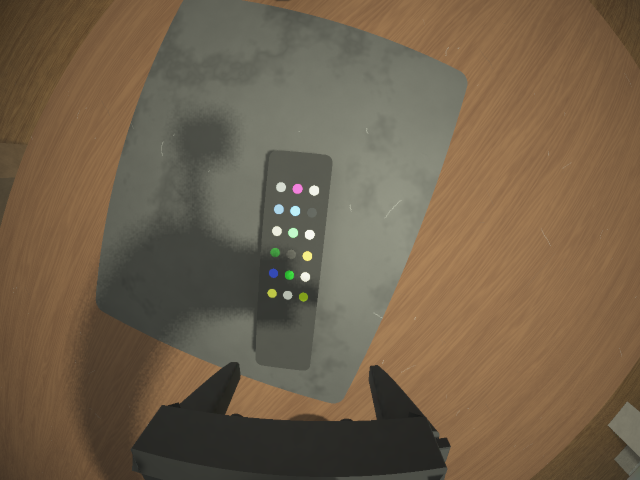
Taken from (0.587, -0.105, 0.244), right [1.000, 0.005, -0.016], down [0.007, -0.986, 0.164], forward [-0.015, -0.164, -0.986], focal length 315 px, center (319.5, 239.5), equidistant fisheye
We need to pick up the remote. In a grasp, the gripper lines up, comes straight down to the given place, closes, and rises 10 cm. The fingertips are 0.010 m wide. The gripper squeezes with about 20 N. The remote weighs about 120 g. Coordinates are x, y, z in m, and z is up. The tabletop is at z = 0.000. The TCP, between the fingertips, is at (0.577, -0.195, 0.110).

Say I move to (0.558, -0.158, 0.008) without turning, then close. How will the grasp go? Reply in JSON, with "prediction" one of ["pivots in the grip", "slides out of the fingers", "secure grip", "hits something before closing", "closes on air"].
{"prediction": "secure grip"}
